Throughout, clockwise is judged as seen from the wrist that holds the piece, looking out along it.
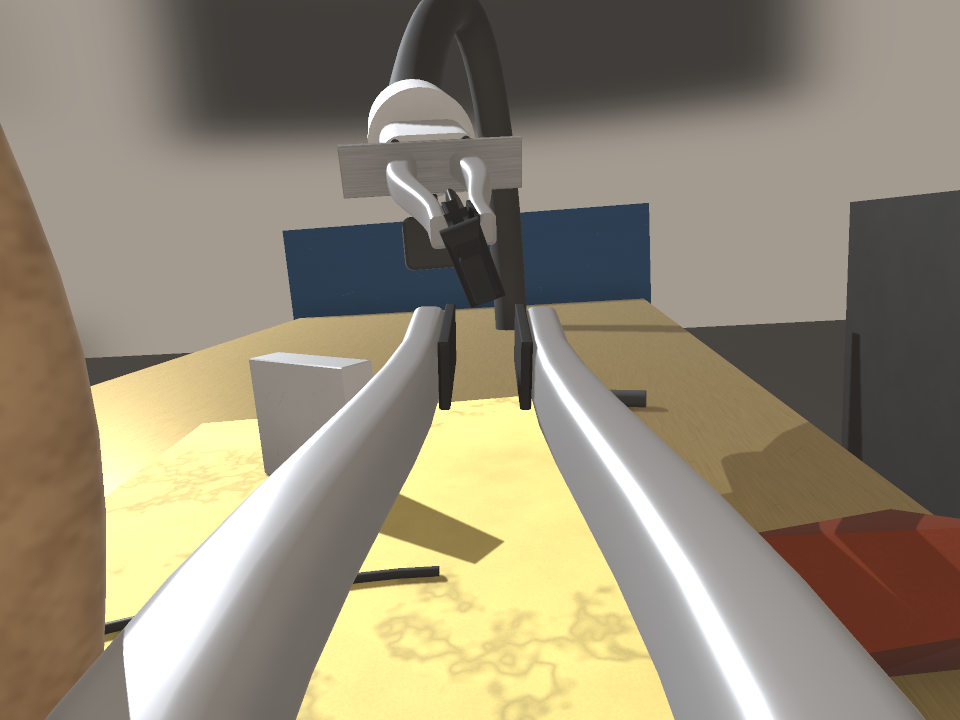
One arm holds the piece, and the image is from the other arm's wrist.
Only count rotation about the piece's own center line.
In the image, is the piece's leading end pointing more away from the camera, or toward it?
toward
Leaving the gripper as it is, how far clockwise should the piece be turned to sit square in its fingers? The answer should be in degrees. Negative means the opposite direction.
-18
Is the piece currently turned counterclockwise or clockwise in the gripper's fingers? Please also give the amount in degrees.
18 deg clockwise
